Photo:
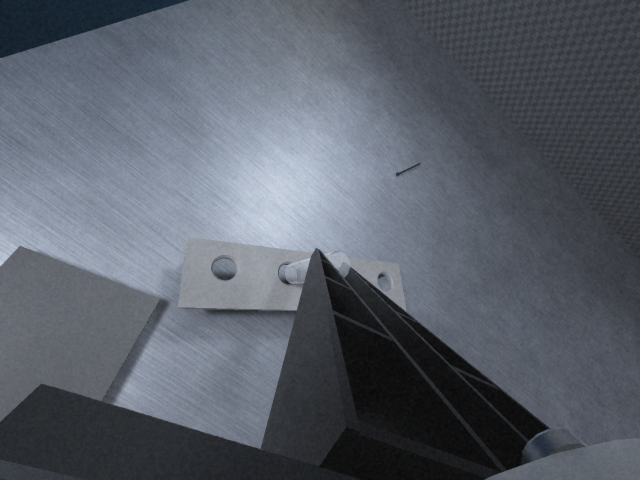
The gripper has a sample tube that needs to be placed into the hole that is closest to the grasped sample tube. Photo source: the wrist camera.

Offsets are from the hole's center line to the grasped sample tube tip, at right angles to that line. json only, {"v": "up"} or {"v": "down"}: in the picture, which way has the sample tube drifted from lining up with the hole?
{"v": "down"}
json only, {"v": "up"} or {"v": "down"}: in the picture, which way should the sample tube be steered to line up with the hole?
{"v": "up"}
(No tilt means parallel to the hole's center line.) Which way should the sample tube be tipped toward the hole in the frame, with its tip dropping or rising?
dropping
